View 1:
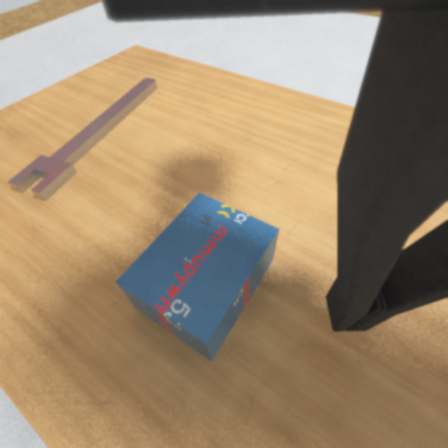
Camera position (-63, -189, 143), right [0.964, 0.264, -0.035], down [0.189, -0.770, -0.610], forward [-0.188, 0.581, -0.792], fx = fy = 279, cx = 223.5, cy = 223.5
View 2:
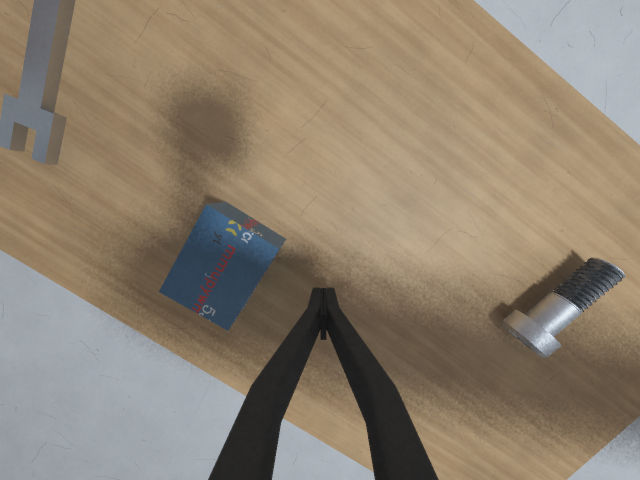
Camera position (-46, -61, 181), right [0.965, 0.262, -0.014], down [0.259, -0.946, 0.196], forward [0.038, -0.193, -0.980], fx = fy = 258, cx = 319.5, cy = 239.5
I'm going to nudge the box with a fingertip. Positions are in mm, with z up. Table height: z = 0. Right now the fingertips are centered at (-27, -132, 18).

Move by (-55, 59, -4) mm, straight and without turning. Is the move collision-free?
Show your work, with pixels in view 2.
Path of the gripper's tip: (323, 298) to (264, 190)
Height above the table: 18 mm to 14 mm
After 37 mm, a finger hits the box at (279, 248).
Answer: No.
